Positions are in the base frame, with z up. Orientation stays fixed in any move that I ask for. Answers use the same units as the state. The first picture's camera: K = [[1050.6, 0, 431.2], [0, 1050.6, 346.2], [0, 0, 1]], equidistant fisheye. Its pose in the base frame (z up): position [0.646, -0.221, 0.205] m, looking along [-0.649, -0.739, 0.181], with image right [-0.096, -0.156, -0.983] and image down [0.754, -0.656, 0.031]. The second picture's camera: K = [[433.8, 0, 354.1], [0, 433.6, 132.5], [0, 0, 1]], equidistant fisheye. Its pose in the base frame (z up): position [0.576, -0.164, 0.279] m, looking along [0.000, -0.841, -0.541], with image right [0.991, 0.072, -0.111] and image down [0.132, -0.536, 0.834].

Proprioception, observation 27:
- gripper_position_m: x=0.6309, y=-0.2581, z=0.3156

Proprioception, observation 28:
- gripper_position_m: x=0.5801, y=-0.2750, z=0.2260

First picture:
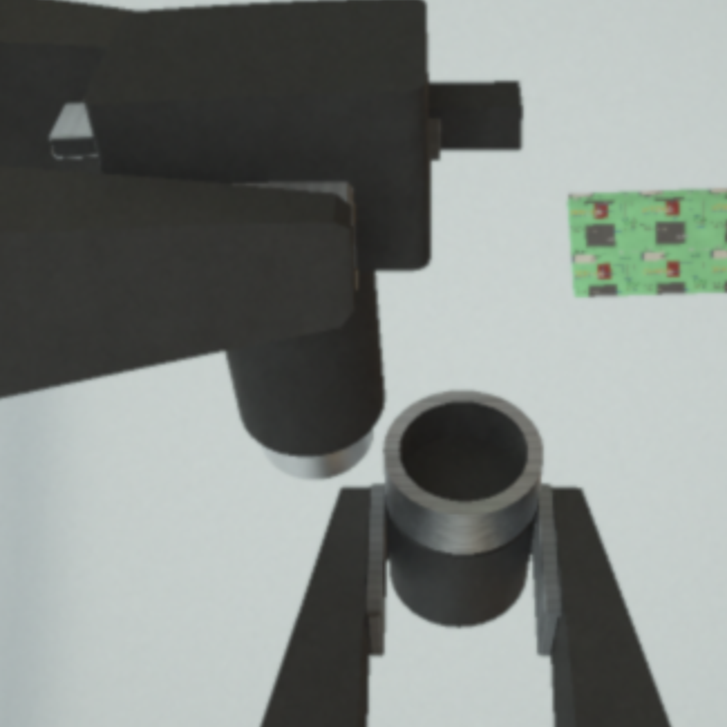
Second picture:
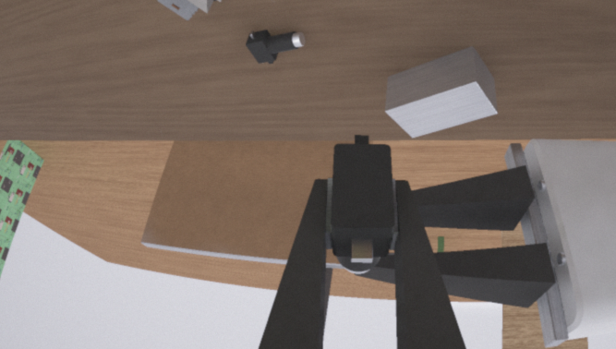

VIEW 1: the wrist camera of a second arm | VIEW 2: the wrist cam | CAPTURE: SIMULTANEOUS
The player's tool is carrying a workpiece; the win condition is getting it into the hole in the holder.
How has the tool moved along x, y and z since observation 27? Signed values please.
x=-0.0508, y=-0.0169, z=-0.0896

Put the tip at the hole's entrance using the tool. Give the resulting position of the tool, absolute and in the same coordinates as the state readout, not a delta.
x=0.5795, y=-0.2783, z=0.2109
